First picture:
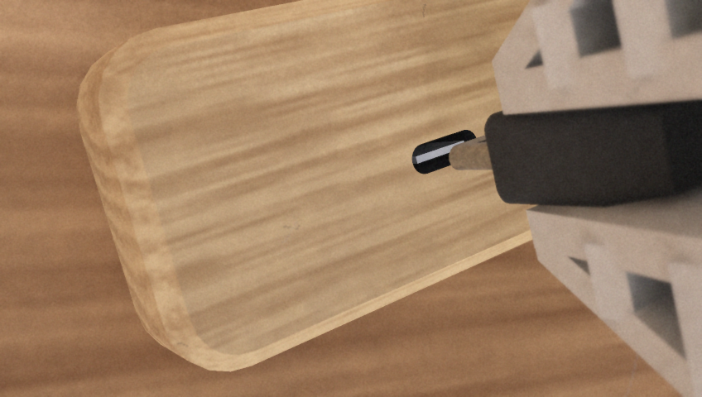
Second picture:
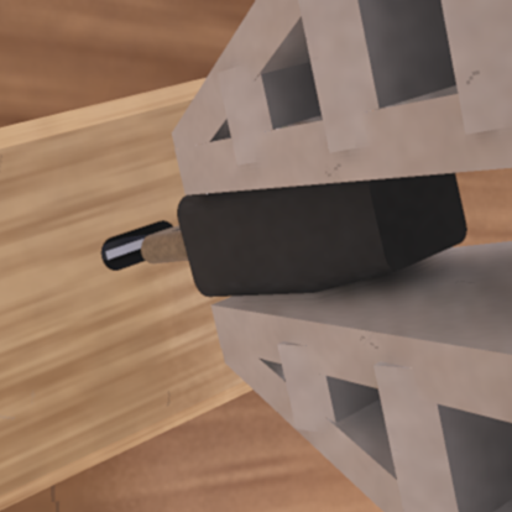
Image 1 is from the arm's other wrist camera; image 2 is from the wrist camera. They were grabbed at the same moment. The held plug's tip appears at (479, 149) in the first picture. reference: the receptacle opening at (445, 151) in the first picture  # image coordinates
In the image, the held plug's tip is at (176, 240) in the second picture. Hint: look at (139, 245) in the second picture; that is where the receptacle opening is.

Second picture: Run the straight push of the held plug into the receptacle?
Yes. It's lined up and straight, so guide it straight in.
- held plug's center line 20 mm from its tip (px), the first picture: (652, 141)
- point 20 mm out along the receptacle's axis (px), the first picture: (596, 143)
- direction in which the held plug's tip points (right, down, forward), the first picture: [-0.52, -0.03, 0.85]
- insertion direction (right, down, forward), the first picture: [-0.52, -0.02, 0.85]
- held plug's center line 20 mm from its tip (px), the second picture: (365, 215)
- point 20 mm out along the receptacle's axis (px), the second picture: (305, 224)
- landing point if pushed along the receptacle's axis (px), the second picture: (139, 245)
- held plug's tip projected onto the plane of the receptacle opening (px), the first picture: (445, 151)
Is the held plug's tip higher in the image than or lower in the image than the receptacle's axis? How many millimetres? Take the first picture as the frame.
0 mm
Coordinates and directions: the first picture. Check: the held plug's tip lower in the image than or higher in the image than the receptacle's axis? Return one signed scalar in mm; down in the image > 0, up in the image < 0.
0
